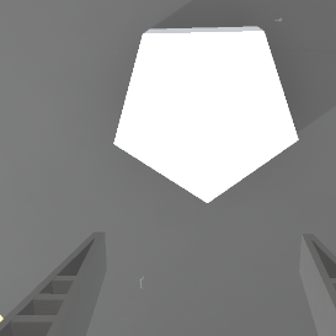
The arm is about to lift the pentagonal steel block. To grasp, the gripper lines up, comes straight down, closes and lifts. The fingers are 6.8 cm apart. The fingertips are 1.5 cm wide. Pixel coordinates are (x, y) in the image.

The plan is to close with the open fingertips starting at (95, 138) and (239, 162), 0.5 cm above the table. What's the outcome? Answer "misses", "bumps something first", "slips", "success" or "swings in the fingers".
bumps something first
